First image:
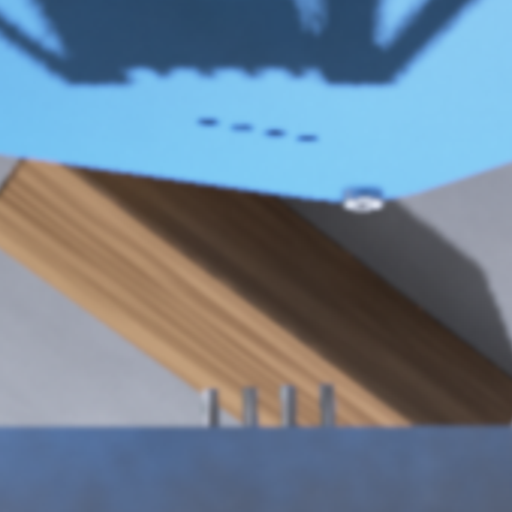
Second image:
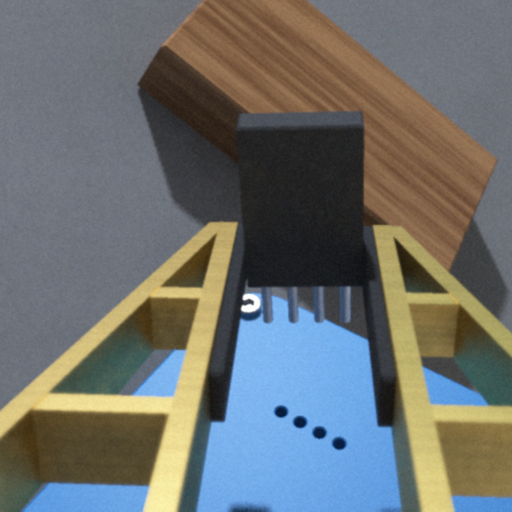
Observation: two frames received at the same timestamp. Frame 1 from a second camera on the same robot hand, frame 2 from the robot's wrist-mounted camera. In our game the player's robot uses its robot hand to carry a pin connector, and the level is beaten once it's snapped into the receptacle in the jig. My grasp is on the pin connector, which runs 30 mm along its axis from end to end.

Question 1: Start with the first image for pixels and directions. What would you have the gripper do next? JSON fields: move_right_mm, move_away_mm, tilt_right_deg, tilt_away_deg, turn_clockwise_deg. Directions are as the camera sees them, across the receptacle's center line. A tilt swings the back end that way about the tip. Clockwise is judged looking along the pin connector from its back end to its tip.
{"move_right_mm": -0.9, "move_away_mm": -1.6, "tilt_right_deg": -3, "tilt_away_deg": -12, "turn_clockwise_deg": 31}
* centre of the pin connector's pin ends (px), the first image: (268,387)
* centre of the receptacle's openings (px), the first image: (258,130)
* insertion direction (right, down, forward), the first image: [0.00, -0.99, 0.12]
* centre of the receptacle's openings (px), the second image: (309,427)
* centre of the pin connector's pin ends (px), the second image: (306,320)
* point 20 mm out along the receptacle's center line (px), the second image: (312,344)
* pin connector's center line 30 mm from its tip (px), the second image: (300,118)
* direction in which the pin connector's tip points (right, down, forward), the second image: [0.04, 0.85, 0.52]
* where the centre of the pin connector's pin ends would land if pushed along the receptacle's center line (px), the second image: (304,418)
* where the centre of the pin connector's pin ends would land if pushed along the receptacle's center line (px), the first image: (268,135)
